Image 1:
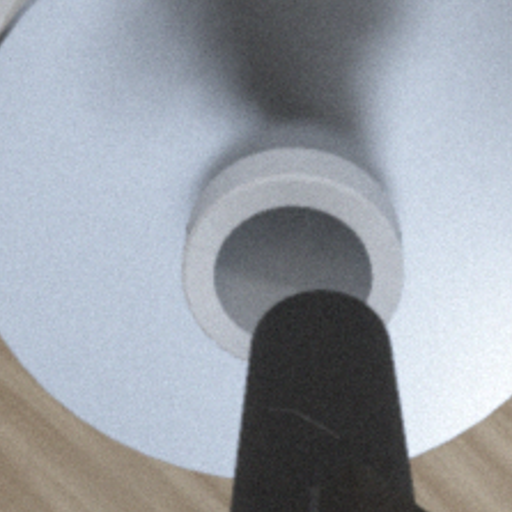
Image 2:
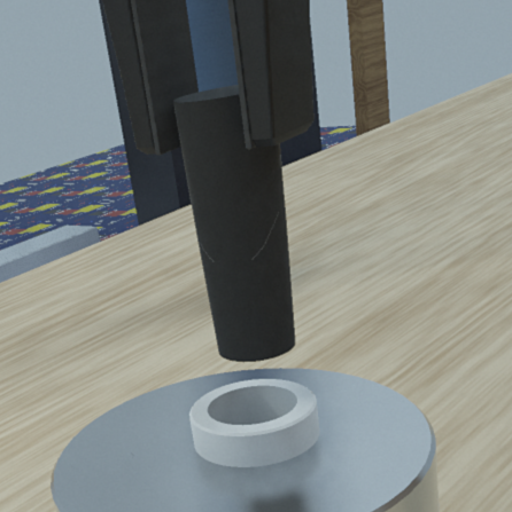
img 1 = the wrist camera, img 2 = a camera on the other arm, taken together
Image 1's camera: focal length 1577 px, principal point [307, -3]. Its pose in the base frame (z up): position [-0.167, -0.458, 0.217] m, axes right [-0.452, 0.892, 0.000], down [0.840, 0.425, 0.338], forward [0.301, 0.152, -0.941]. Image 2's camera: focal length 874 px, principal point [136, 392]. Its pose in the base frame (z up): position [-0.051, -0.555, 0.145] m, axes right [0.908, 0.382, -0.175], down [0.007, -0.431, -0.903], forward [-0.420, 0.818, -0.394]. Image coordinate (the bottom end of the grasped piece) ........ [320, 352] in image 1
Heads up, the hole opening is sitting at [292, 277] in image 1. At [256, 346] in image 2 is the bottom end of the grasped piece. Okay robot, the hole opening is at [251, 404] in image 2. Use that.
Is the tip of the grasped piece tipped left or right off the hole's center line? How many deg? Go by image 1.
0.0 degrees

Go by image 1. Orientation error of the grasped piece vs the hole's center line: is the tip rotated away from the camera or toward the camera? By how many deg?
0.0 degrees

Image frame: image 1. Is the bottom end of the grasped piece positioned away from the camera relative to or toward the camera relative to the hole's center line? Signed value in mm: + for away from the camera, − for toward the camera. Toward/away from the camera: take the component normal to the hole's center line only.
+2.6

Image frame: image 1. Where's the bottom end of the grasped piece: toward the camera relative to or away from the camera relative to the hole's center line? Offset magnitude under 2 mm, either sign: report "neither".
Away

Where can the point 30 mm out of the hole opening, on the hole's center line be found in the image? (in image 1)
[289, 465]

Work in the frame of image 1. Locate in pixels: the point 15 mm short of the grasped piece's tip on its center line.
[322, 449]

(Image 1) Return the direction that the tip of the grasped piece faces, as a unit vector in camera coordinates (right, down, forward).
[0.00, -0.34, 0.94]

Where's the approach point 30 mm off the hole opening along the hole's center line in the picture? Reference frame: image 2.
[228, 237]

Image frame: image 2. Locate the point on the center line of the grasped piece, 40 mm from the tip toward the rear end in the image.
[225, 108]

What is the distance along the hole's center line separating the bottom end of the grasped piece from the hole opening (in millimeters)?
9.4 mm

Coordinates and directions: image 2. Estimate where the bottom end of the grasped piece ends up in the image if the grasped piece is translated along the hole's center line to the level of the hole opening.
[263, 395]

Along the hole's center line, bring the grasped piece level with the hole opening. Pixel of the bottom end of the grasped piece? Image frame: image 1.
[320, 299]
